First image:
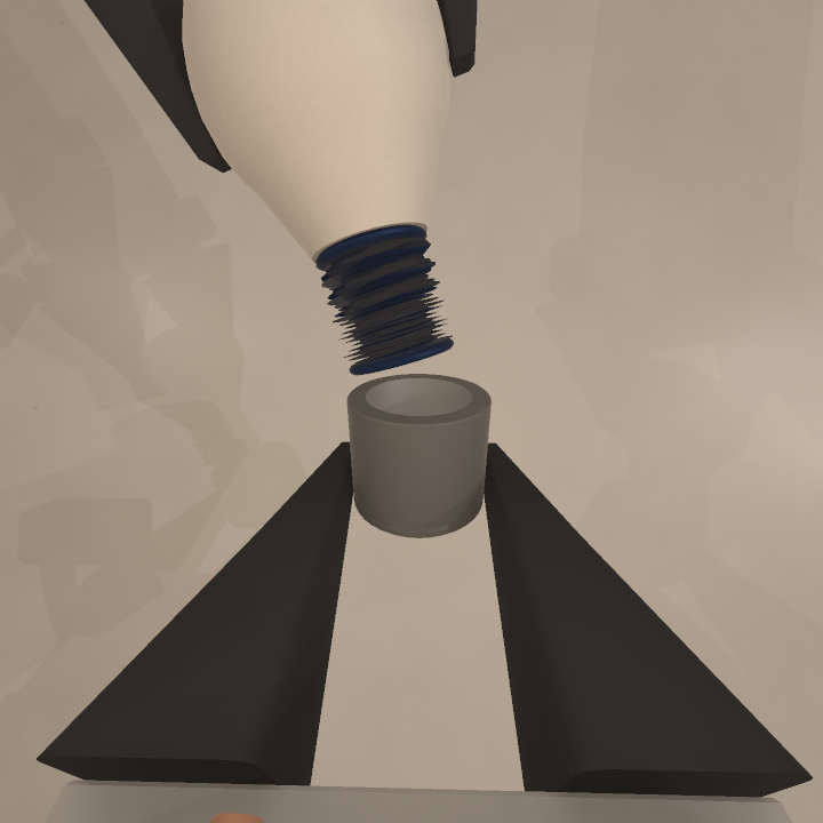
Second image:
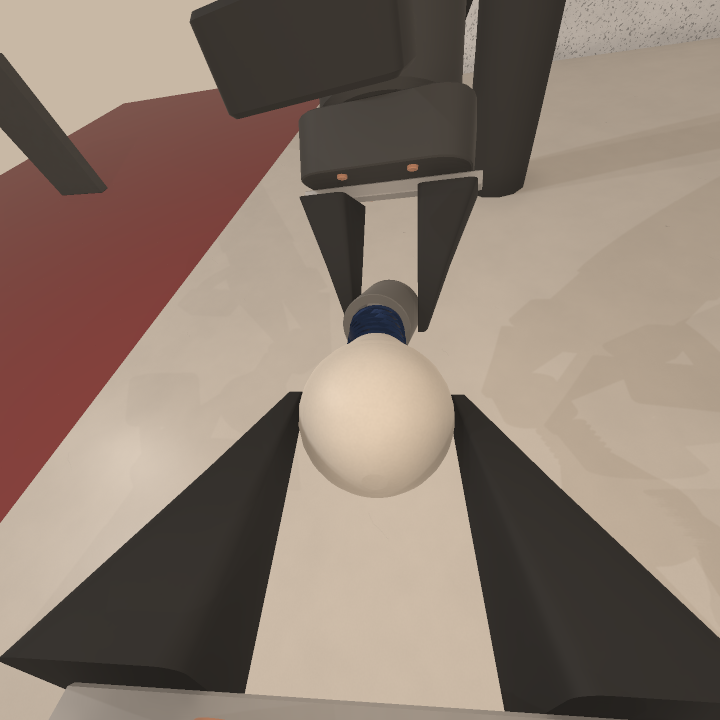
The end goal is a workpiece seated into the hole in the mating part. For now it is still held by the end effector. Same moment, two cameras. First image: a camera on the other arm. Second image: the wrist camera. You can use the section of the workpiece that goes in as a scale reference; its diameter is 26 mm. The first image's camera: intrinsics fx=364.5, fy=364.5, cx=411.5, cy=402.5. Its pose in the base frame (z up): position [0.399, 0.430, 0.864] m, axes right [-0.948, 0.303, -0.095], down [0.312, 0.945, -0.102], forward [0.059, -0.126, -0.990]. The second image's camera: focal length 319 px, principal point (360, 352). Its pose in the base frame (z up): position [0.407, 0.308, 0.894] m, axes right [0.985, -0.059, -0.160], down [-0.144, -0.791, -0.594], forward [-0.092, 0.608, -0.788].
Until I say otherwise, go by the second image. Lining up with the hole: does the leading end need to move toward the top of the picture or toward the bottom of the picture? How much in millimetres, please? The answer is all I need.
down, 4.9 mm

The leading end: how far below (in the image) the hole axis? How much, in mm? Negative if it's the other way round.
-4.9

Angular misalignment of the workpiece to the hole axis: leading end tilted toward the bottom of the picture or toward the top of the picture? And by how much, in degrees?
up, 8°

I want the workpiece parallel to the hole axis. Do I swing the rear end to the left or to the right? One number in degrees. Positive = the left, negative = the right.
+16
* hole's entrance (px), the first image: (418, 394)
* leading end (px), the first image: (402, 360)
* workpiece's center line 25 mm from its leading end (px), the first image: (371, 250)
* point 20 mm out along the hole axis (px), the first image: (419, 314)
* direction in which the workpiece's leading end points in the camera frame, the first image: [0.27, 0.94, 0.20]
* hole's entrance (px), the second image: (375, 328)
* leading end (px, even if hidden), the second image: (376, 328)
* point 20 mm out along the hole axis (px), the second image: (363, 344)
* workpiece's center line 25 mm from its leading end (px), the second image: (376, 358)
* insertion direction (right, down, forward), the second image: [0.33, -0.43, 0.84]
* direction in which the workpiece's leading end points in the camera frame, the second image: [0.05, -0.57, 0.82]
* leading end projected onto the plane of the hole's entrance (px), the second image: (382, 320)
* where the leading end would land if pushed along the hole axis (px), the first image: (403, 401)

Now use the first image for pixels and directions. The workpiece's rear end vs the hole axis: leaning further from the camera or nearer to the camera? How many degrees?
further, 10°

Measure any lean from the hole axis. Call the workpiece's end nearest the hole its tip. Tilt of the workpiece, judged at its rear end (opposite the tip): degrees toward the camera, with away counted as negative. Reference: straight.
-10°
